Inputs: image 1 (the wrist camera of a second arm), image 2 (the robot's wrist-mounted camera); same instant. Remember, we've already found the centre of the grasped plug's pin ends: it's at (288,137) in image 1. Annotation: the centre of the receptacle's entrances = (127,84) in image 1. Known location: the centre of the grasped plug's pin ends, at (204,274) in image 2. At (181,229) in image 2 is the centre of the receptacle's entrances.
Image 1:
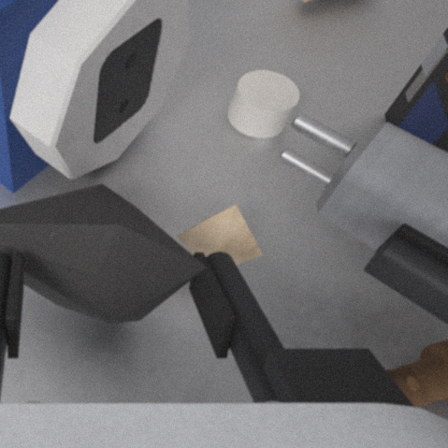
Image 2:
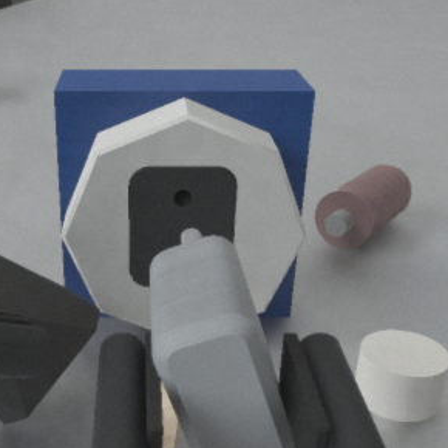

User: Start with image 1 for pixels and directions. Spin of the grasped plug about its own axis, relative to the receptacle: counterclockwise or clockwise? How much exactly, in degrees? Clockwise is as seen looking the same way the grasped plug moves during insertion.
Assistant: counterclockwise, 20 deg
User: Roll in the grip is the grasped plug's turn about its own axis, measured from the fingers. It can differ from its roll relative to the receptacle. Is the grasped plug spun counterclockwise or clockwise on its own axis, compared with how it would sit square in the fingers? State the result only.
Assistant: counterclockwise
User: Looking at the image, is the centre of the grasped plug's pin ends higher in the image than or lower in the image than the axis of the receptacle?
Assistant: higher
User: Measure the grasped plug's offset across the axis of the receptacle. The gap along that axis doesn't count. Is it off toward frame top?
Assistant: Yes
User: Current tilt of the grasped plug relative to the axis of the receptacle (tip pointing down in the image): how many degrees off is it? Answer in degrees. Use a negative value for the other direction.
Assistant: 0
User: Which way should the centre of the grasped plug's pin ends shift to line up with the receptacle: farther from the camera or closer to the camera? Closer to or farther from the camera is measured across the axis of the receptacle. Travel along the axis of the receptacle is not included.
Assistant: farther
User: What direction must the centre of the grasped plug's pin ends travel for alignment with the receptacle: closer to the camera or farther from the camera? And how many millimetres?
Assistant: farther, 6.9 mm
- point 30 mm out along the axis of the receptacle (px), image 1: (204,131)
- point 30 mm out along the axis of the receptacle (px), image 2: (187,276)
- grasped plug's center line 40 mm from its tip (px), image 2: (222,379)
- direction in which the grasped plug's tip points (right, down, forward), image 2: [0.00, -0.48, 0.88]
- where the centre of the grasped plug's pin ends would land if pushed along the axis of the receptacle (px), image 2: (190,190)
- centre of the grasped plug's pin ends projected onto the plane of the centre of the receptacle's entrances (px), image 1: (135,51)
